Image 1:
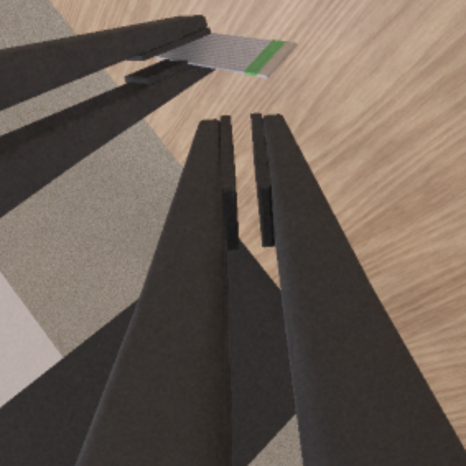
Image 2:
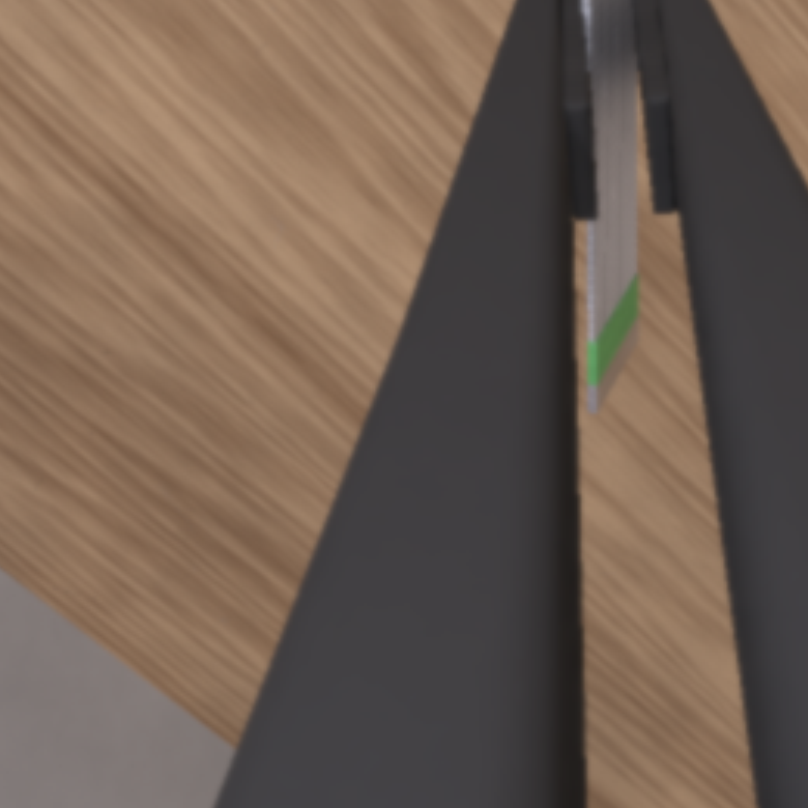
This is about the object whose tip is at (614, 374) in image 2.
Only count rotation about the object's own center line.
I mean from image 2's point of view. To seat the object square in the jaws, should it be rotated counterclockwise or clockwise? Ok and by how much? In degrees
Counterclockwise, 23 degrees
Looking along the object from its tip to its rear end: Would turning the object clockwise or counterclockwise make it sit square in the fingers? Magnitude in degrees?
Clockwise, 23 degrees
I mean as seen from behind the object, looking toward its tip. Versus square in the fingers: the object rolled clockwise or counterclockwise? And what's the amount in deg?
Clockwise, 23 degrees
